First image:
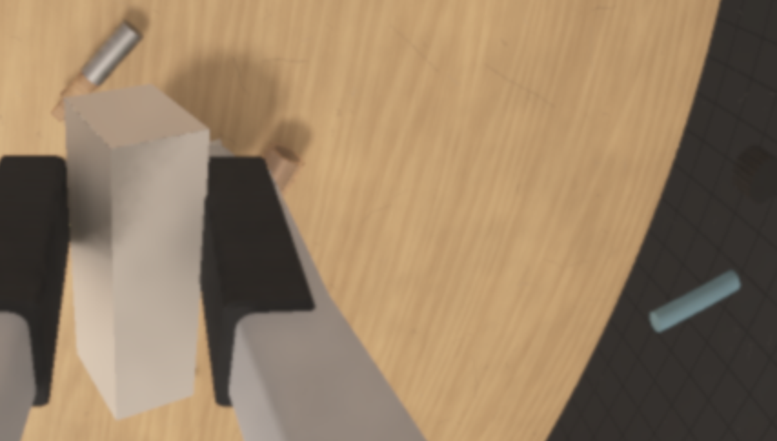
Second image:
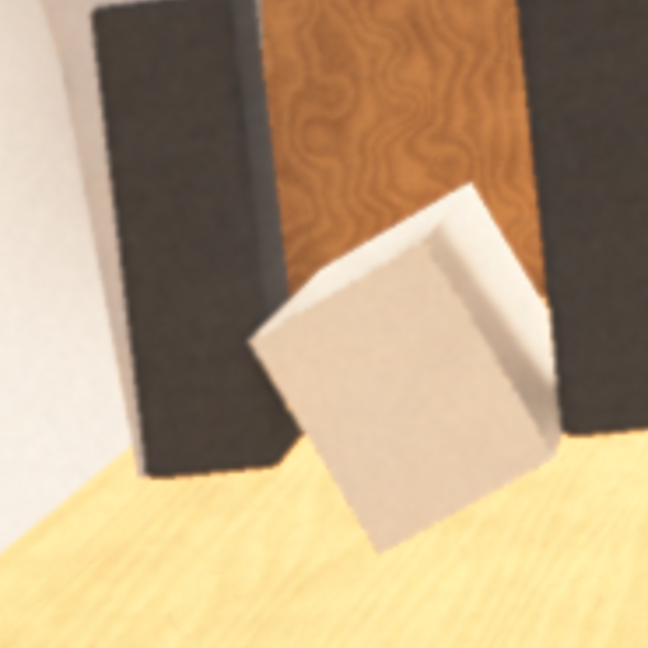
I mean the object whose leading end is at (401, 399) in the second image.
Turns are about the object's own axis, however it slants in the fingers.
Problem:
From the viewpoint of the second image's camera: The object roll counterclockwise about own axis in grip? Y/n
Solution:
Yes

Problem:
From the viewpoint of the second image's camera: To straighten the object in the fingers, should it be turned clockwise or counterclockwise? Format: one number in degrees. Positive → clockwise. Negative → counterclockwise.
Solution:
24

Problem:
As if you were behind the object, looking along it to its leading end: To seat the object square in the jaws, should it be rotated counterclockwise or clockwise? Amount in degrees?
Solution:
Counterclockwise, 24°

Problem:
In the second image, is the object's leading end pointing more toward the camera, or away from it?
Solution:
Toward

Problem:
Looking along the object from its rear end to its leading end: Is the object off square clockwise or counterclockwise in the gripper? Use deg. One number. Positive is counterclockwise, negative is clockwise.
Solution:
-24

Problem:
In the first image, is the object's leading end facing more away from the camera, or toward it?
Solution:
Toward
